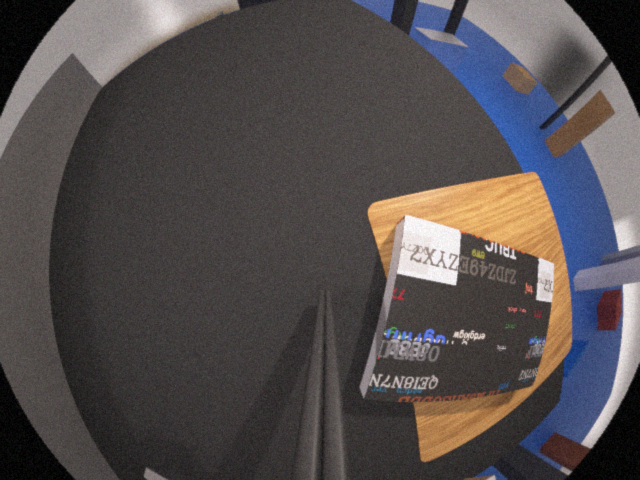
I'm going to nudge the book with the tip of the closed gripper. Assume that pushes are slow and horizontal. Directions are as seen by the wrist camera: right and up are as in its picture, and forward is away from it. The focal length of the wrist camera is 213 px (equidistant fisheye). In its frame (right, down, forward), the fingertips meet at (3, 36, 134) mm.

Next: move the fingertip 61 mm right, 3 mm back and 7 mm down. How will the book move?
It slides along with almost no turn.
